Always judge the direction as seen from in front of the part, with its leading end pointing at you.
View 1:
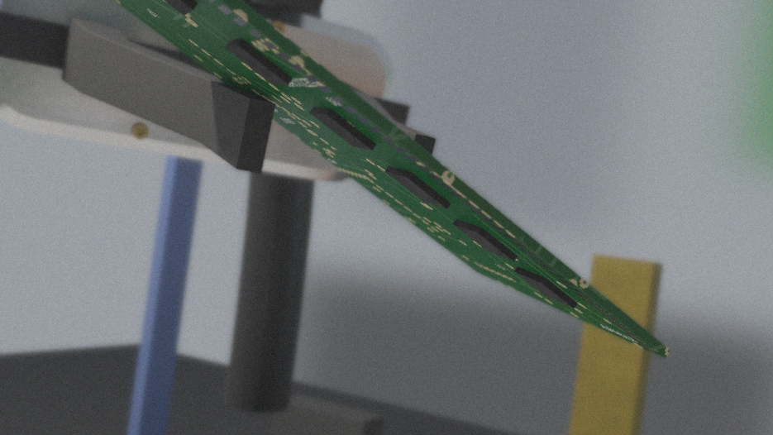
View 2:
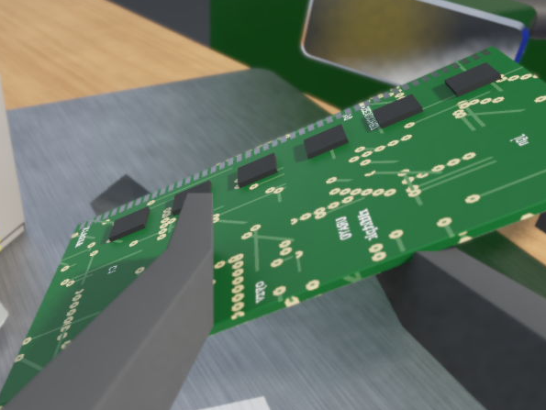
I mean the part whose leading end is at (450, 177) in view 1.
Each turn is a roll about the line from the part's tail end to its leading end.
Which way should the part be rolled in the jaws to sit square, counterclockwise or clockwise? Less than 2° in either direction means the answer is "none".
counterclockwise
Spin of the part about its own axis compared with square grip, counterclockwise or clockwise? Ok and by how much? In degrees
clockwise, 25°
